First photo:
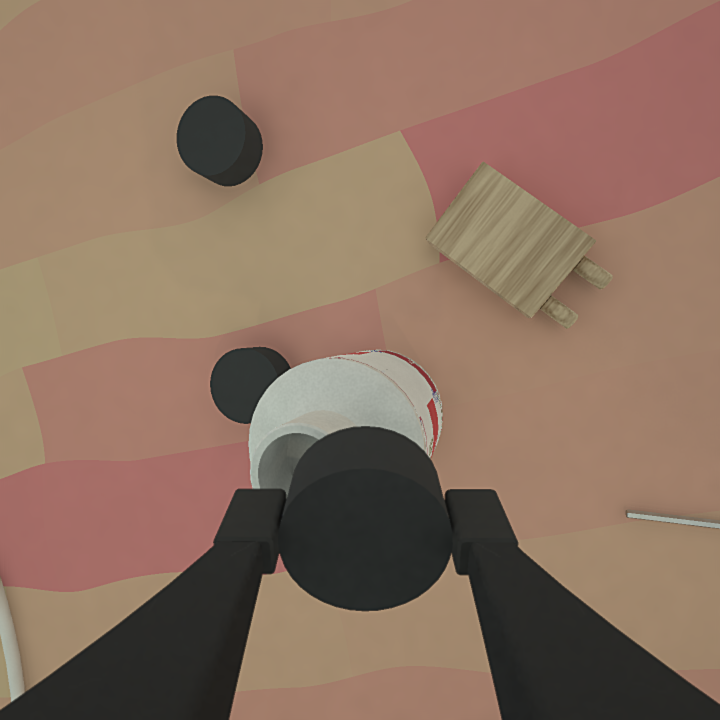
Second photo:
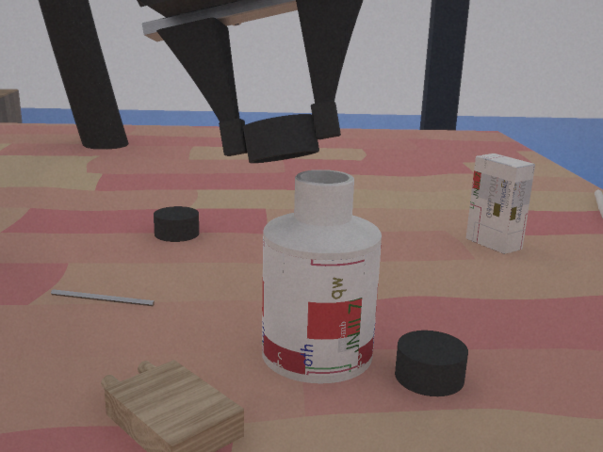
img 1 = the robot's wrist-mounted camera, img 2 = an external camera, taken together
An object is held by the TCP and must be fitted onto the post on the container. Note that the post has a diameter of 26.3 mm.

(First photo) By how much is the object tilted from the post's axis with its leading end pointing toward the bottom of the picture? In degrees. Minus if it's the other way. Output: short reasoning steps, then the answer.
Leading end at [365, 492]
10 mm back along its center line: [365, 522]
If it were straight, that would be at [352, 509]
The difference has a component of 13.6 px toward the bottom of the picture
At about 5.08 px/mm, that's 13.6 / 5.08 = 2.7 mm
Its back end leans asin(2.7 / 10) = 16° that way, so its leading end points toward the top of the picture
=> -16
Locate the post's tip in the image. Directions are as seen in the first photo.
[299, 477]
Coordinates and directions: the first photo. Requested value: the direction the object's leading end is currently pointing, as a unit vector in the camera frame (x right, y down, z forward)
[0.01, -0.33, 0.94]
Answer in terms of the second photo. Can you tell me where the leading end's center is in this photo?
[284, 157]
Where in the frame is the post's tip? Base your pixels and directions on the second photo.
[324, 176]
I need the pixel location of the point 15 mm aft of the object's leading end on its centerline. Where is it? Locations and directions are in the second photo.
[278, 123]
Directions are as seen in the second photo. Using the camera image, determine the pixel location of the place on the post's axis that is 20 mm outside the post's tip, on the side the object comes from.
[326, 132]
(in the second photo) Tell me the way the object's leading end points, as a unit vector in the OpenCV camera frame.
[0.16, 0.99, 0.03]
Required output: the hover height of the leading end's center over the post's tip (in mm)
7.9 mm
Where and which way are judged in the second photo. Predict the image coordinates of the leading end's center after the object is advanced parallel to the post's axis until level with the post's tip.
[283, 174]
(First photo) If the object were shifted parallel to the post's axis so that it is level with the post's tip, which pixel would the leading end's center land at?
[373, 480]
